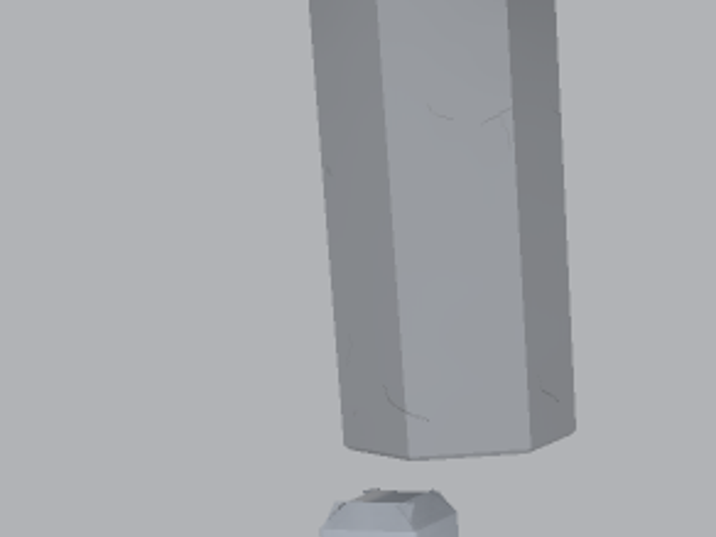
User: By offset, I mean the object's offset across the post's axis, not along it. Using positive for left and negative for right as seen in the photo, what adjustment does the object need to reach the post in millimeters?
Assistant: +4.6 mm
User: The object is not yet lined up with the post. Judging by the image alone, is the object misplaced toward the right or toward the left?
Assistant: Toward the right
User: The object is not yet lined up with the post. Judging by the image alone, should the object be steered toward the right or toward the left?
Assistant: Toward the left
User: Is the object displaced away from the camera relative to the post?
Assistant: Yes
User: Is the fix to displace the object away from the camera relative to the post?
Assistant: No
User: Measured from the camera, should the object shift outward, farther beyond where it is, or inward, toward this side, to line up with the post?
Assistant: Inward
